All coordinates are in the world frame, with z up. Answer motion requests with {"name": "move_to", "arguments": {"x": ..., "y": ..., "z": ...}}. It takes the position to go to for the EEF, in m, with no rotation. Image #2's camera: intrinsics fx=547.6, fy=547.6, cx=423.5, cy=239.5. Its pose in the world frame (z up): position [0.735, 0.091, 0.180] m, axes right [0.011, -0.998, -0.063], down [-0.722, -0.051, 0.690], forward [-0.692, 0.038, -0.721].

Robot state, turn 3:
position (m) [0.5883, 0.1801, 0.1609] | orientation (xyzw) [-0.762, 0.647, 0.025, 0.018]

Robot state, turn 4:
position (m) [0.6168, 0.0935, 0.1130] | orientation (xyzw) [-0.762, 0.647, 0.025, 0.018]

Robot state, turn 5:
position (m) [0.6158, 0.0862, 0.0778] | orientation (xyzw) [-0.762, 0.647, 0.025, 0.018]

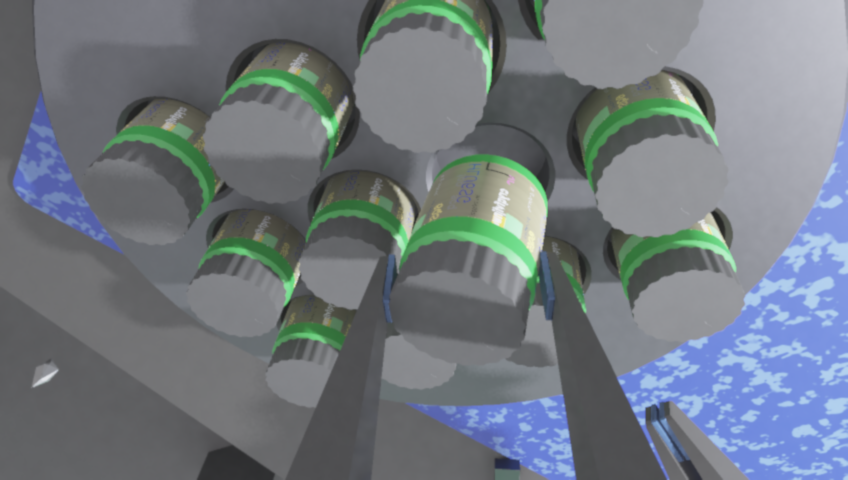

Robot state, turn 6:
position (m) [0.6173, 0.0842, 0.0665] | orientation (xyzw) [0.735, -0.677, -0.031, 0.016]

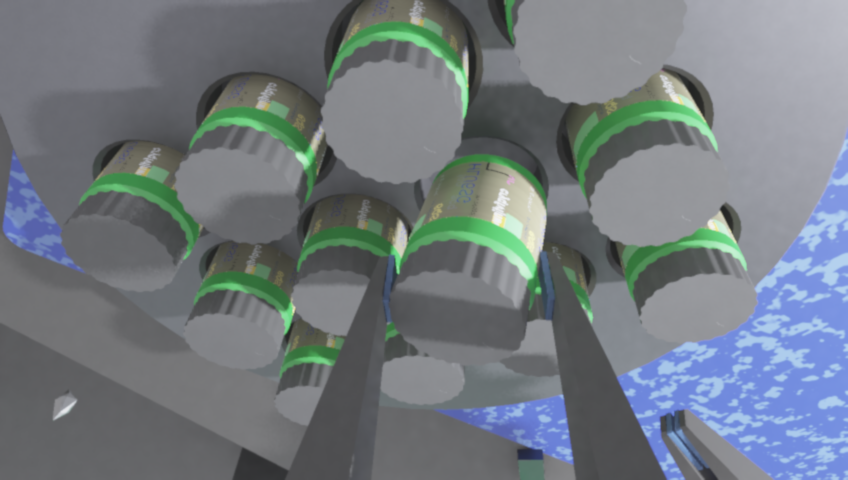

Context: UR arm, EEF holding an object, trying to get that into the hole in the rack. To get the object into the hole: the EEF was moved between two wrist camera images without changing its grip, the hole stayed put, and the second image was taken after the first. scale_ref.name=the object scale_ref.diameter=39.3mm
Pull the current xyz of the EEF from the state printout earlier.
[0.6173, 0.0842, 0.0665]
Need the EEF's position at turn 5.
[0.6158, 0.0862, 0.0778]
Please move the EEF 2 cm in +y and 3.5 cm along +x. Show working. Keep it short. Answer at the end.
Now at [0.6173, 0.0842, 0.0665]
Move by [0.0350, 0.0200, 0.0000]
x: 0.6173 + 0.0350 = 0.6523
y: 0.0842 + 0.0200 = 0.1042
z: 0.0665 + 0.0000 = 0.0665
So: {"name": "move_to", "arguments": {"x": 0.6523, "y": 0.1042, "z": 0.0665}}
